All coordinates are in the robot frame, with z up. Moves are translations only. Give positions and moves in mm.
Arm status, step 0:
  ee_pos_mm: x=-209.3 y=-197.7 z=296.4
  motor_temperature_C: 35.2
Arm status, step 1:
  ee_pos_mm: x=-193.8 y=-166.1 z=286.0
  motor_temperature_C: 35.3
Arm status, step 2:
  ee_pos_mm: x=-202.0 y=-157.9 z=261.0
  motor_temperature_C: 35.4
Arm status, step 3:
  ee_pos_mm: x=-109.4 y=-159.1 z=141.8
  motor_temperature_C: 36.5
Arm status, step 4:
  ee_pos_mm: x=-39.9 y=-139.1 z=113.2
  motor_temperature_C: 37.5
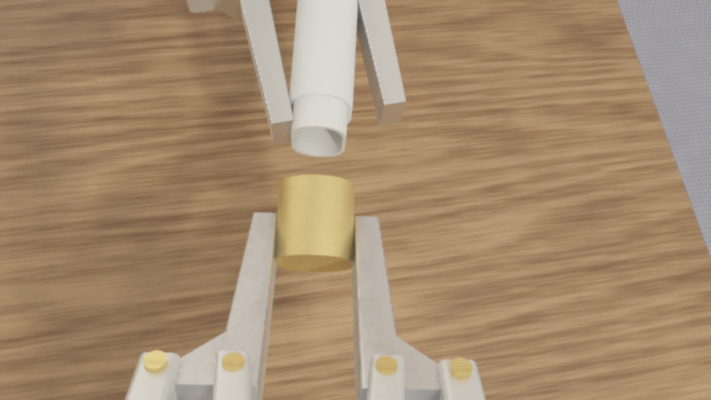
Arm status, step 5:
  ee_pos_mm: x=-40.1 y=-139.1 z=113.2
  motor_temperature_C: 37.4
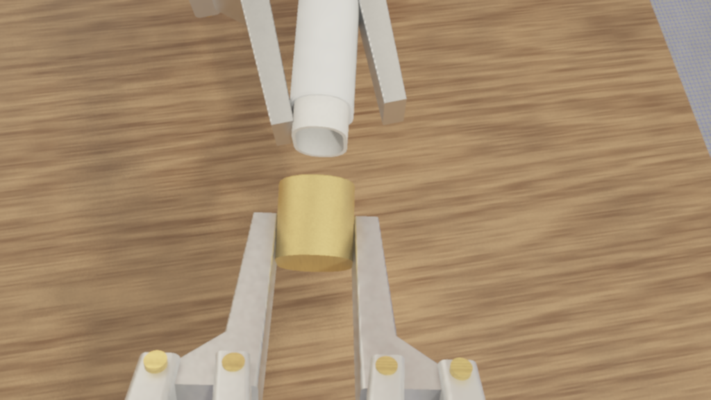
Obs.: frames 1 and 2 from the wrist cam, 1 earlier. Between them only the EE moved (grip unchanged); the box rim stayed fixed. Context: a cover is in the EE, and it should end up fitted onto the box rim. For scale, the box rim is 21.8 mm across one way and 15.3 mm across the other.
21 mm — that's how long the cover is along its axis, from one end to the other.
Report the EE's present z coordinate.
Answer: 113.2 mm
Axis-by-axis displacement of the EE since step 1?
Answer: x=153.7 y=27.0 z=-172.8
